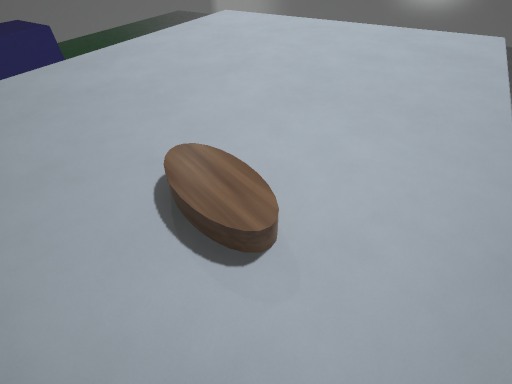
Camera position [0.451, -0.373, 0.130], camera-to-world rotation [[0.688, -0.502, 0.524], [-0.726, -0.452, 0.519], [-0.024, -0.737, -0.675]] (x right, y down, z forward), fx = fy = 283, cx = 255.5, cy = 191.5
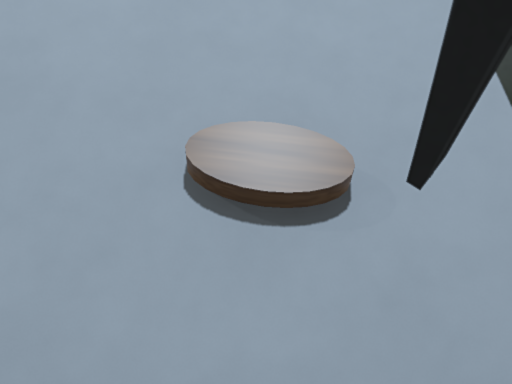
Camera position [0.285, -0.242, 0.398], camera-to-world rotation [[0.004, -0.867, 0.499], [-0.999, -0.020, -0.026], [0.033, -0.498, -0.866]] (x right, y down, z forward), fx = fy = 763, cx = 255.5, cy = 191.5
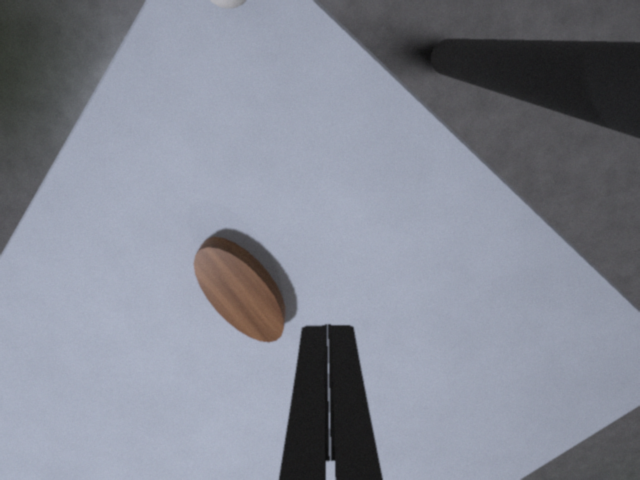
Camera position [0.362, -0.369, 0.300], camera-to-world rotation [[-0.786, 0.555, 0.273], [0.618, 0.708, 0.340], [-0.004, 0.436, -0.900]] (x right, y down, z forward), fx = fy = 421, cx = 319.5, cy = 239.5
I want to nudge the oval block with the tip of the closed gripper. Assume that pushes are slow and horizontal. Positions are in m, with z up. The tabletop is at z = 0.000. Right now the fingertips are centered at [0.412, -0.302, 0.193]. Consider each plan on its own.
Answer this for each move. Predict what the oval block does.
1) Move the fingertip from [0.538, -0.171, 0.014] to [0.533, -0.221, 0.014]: It slides along with almost no turn.
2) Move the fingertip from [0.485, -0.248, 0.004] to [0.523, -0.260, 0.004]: It slides along with almost no turn.
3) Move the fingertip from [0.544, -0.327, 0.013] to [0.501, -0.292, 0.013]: It slides, and turns clockwise by about 30° (seen from above).
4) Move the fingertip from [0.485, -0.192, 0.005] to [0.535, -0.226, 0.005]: It slides, and turns clockwise by about 20° (seen from above).
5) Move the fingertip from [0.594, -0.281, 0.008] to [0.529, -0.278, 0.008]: It slides, and turns clockwise by about 30° (seen from above).
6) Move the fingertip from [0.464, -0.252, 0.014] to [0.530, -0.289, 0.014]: It slides, and turns counterclockwise by about 35° (seen from above).
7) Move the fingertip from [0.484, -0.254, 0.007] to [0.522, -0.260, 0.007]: It slides along with almost no turn.
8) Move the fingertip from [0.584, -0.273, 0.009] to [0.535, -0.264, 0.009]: It slides along with almost no turn.
